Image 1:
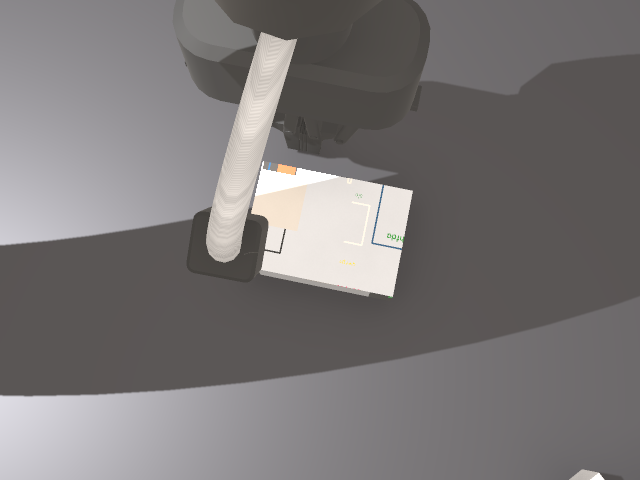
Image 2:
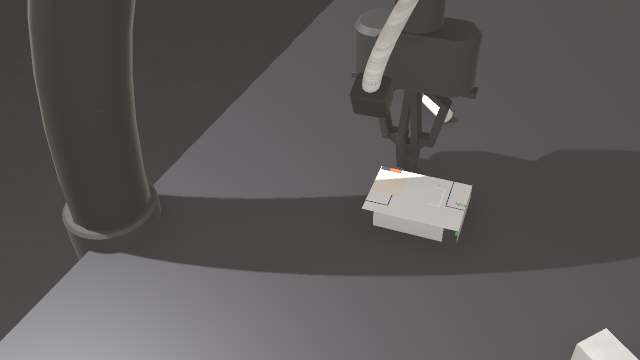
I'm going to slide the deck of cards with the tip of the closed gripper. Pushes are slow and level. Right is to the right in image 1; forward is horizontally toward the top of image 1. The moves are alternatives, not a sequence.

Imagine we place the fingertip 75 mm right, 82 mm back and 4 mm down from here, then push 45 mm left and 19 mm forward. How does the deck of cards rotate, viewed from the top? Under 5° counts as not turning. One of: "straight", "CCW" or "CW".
straight

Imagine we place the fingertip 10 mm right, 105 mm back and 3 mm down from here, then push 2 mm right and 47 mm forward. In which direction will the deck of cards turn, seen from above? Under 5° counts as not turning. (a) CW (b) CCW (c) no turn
c

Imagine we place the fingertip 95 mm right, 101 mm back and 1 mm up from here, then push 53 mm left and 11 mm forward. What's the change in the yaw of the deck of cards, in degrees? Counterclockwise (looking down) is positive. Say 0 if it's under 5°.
-10

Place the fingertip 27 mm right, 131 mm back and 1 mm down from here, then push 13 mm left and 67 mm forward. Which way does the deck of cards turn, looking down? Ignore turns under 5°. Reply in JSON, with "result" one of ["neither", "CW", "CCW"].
{"result": "neither"}

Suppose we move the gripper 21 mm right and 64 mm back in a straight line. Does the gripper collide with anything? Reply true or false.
true

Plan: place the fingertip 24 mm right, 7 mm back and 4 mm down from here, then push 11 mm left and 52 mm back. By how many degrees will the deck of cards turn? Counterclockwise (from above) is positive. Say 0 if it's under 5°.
0

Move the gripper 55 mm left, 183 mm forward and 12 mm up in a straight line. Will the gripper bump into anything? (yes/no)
no

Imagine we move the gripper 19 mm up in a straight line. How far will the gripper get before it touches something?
All the way

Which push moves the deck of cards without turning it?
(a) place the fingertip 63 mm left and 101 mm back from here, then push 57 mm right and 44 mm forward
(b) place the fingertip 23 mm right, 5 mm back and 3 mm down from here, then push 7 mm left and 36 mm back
(b)

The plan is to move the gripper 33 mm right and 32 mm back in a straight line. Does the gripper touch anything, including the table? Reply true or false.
true

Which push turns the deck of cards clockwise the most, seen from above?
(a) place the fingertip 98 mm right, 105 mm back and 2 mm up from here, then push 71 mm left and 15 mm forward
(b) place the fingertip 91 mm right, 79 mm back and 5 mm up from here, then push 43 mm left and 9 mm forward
(a)

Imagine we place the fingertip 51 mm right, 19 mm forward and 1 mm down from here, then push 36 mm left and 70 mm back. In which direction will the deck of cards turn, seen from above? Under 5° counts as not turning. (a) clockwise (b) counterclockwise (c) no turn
c
